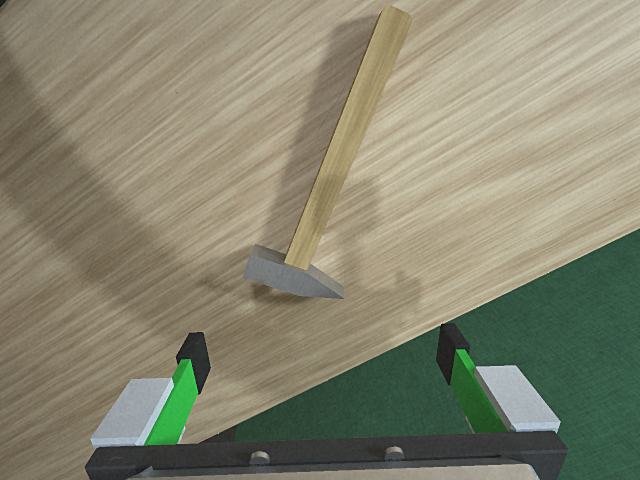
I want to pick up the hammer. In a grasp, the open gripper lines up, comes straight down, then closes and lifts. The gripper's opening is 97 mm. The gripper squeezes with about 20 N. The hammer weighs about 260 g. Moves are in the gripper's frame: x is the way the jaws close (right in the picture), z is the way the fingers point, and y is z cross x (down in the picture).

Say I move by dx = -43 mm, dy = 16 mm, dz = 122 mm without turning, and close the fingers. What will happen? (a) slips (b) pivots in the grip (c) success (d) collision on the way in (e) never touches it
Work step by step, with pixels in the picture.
Open fingertips: (204, 262) and (326, 258)
Their height above the table: 11 mm
Way in: clear.
The fingers overlap it by 11 mm from their tips.
Width at the pads: 52 mm
Once gripped, the pads press on it about 15° from head-on.
Weight: about 260 g
Center of mass: (294, 259), 11 mm horizontally from the middle of where it's gripped
The pads can hold that.
Answer: c
